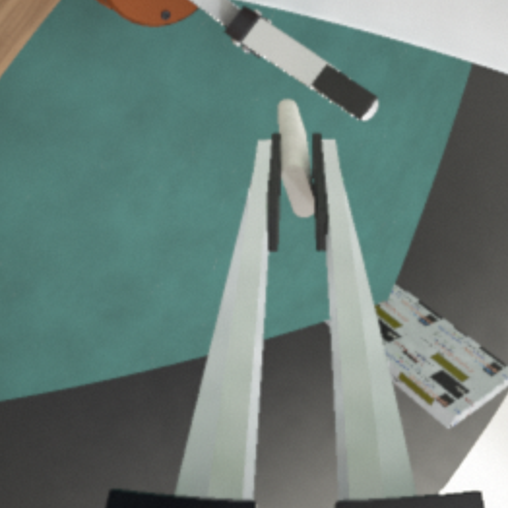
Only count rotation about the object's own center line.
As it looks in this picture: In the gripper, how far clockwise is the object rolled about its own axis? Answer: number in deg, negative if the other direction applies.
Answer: -16

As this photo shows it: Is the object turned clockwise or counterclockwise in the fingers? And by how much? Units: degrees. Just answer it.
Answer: counterclockwise, 16 deg

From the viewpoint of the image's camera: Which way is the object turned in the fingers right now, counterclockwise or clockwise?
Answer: counterclockwise

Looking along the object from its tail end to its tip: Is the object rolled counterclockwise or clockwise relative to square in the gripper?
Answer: counterclockwise
